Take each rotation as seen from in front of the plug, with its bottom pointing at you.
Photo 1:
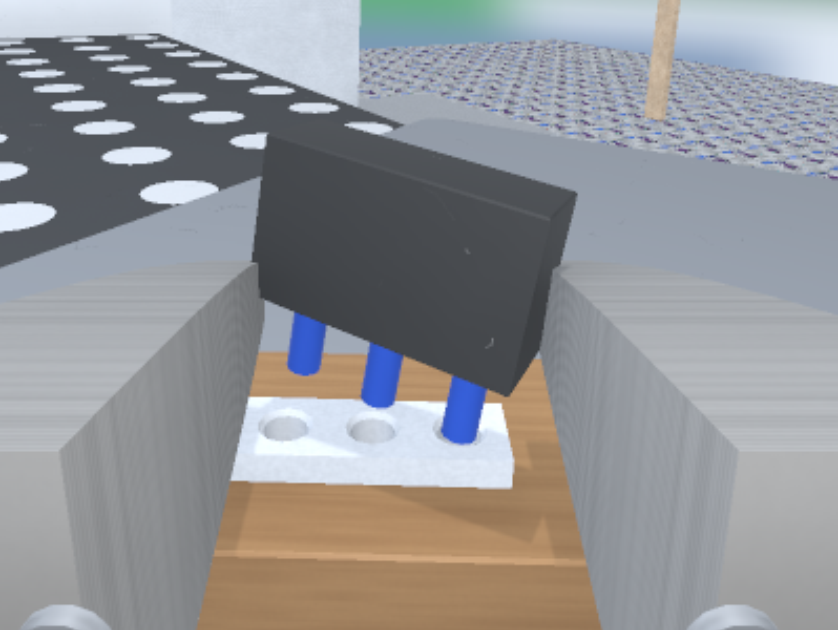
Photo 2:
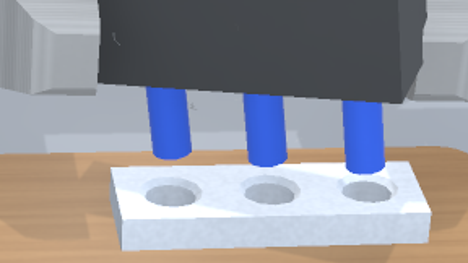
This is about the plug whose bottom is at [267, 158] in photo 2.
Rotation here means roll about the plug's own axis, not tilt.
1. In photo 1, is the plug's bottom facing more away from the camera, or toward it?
away

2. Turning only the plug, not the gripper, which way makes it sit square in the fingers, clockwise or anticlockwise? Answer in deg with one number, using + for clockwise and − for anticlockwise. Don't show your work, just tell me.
25.6

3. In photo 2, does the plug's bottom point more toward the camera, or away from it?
away
